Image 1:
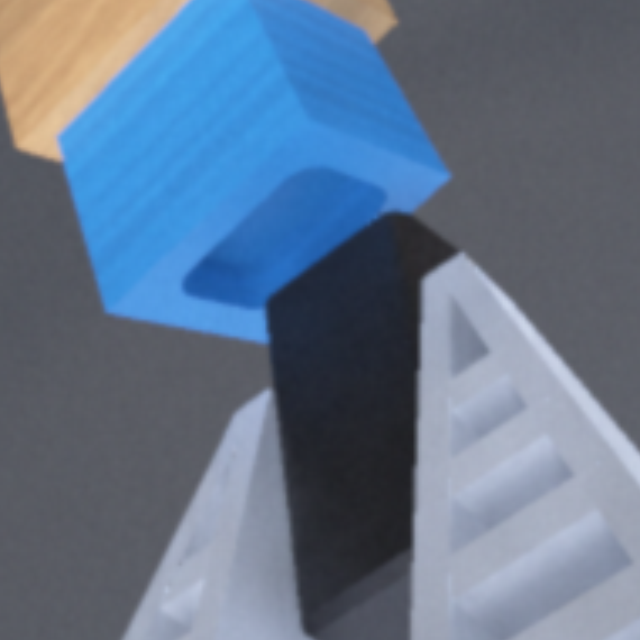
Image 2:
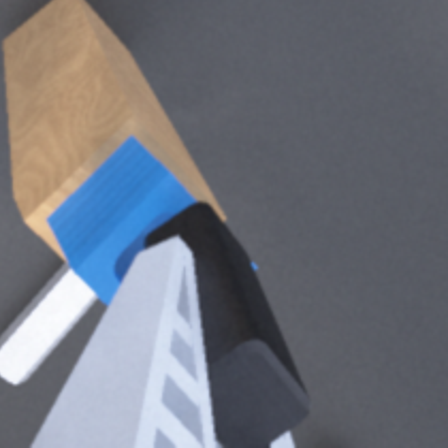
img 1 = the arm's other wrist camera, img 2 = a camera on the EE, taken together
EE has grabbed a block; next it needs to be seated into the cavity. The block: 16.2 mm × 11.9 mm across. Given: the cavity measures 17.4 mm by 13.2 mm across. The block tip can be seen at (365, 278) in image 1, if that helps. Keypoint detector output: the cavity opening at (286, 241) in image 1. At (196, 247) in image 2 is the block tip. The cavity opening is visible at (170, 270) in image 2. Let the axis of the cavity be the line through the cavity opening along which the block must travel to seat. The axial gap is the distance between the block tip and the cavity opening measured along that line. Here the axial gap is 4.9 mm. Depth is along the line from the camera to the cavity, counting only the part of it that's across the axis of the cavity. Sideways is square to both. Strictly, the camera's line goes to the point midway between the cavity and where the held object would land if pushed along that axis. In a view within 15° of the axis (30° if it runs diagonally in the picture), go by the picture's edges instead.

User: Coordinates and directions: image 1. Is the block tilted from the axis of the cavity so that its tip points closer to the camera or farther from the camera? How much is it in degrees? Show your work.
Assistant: If it were straight, the block would be seen about 62° from end-on
It's seen about 50° from end-on
Its rear end leans 62 - 50 = 12° closer to the camera, so its tip points farther from the camera
Final answer: farther, 12°

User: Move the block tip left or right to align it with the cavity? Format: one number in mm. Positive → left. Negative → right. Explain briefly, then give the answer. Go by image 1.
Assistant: Tip at (365, 278), cavity at (286, 241)
Gap along the axis ≈ 4.9 mm
Pushed straight in, it lands at (344, 233)
Its miss has a component of 55.8 px right
Scale that way ≈ 11.39 px/mm
Offset = 55.8 / 11.39 = 4.9 mm
Final answer: 4.9

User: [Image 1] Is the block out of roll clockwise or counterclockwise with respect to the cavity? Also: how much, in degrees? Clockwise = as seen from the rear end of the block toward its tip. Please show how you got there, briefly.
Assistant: Across its tip, its midline runs from (304, 322) to (429, 232)
Matched to the cavity, that would run from (308, 325) to (425, 230)
So it's rolled about 4° clockwise
Final answer: clockwise, 4°

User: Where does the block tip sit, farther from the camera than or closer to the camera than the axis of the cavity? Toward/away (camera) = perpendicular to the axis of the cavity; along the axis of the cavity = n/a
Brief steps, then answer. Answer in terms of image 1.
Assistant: Image 1: tip at (365, 278), cavity at (286, 241)
Image 2: tip at (196, 247), cavity at (170, 270)
Let g be the gap along the axis, d the offset away from image 1's camera, and s the offset to the right in image 1
s ≈ 4.9 mm
In image 1 it looks 5.8 mm out along the axis: 0.85 g + 0.52 d - 0.01 s = 5.8
In image 2 it looks 5.0 mm across the axis (right is positive): 0.91 d + 0.41 s = 5.0
Solving: g = 4.9 mm, d = 3.3 mm
Final answer: farther

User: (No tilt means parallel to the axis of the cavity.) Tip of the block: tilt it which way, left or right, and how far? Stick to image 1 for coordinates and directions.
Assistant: 11° to the left

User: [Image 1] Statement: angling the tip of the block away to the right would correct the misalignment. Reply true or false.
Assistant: false
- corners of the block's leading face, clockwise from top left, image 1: (265, 298), (392, 205), (463, 258), (341, 345)
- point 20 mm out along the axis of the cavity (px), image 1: (377, 451)
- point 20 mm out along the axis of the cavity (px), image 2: (223, 339)
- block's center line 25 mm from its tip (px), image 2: (241, 384)
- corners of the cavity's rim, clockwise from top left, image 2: (167, 204), (229, 271), (173, 334), (106, 268)
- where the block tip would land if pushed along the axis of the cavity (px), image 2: (184, 234)
